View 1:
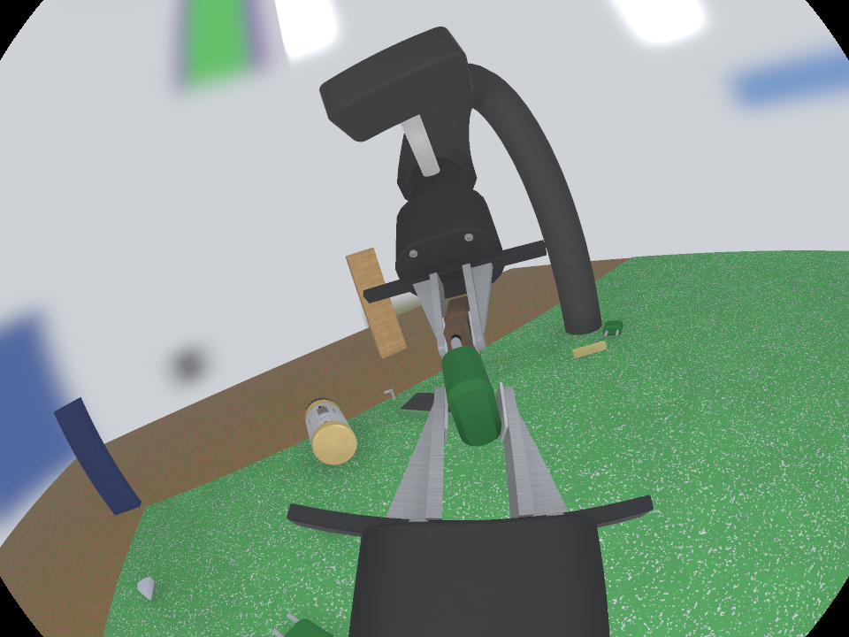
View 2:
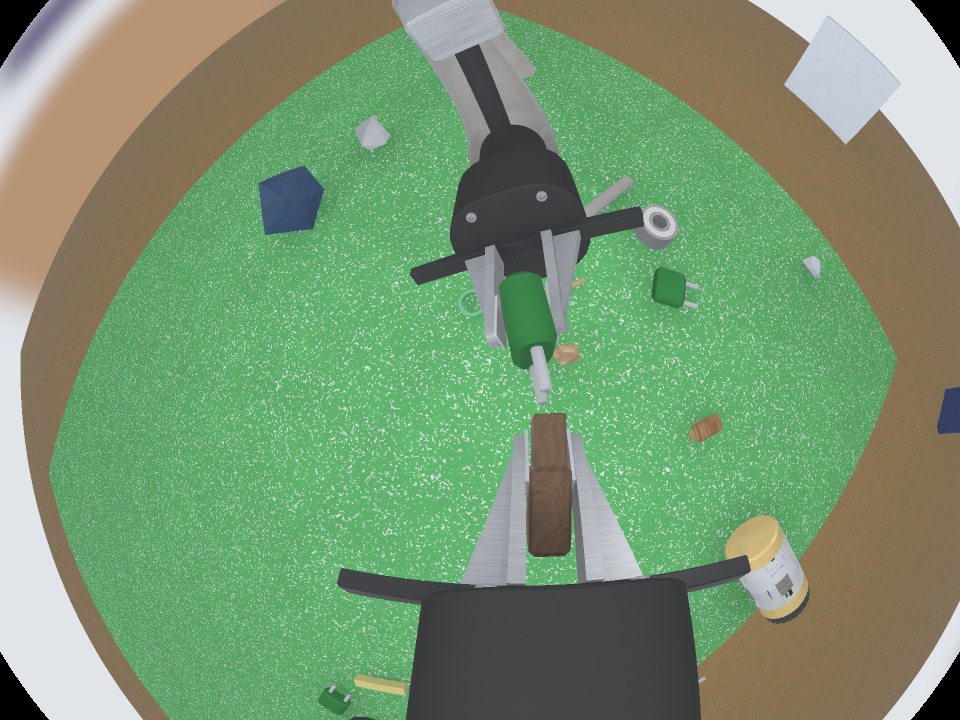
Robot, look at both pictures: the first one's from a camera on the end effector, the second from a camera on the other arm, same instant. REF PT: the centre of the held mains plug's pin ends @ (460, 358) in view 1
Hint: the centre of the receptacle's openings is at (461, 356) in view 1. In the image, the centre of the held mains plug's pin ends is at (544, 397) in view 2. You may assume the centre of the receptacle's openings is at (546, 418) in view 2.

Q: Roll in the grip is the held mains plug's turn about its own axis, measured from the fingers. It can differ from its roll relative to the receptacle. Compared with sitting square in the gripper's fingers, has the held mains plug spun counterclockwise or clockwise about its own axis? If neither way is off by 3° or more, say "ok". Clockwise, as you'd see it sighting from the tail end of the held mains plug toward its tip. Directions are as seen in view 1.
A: Counterclockwise

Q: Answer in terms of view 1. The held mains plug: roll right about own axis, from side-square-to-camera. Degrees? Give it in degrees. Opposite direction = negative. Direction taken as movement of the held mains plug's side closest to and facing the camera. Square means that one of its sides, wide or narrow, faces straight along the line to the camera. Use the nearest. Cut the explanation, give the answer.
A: -1

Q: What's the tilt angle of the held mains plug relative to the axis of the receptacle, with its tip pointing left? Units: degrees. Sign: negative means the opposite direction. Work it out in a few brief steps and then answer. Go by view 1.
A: Tip at (460, 358)
30 mm back along its center line: (471, 396)
If it were straight, that would be at (456, 395)
The difference has a component of 14.9 px right
At about 2.57 px/mm, that's 14.9 / 2.57 = 5.8 mm
Its tail end leans asin(5.8 / 30) = 11° that way, so its tip points left
=> 11

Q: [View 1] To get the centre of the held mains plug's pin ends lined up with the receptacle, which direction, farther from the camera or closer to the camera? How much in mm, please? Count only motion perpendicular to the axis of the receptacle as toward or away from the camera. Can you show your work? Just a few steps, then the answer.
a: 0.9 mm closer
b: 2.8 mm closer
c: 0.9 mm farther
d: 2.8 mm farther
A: View 1: tip at (460, 358), receptacle at (461, 356)
View 2: tip at (544, 397), receptacle at (546, 418)
Let g be the gap along the axis, d the offset away from view 1's camera, and s the offset to the right in view 1
s ≈ -0.3 mm
In view 1 it looks 1.0 mm out along the axis: 0.49 g + 0.87 d = 1.0
In view 2 it looks 7.2 mm out along the axis: 0.99 g - 0.1 d - 0.03 s = 7.2
Solving: g = 7.0 mm, d = -2.8 mm
=> d

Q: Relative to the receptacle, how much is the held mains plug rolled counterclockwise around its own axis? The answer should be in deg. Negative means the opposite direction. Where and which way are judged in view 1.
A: -1
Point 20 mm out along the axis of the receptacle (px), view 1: (459, 378)
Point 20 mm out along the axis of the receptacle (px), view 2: (544, 363)
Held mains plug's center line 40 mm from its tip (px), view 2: (521, 299)
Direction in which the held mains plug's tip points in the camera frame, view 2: [0.16, 0.92, -0.35]
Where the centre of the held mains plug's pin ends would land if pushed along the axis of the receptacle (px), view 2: (544, 417)
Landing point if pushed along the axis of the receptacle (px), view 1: (461, 351)

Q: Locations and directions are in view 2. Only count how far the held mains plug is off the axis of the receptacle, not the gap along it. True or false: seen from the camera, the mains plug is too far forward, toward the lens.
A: True

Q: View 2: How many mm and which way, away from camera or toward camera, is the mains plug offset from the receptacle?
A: 2.7 mm toward the camera.
